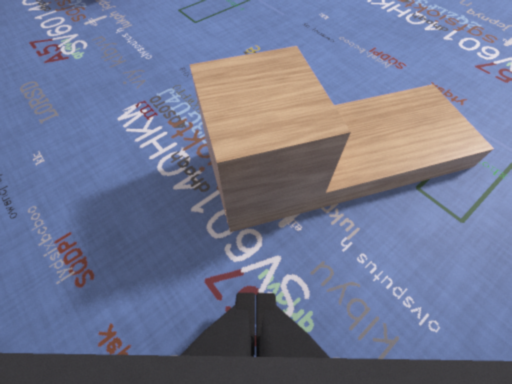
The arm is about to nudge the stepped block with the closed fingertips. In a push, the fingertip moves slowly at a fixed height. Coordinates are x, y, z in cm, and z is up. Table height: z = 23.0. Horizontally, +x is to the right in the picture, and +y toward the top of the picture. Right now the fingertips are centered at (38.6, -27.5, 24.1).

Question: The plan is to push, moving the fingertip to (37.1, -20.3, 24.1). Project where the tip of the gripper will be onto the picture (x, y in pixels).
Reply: (227, 161)

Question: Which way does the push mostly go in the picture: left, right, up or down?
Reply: up

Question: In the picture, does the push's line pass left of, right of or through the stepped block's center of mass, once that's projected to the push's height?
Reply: Left of it

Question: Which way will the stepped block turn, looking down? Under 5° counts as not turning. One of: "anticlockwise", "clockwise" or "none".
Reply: clockwise
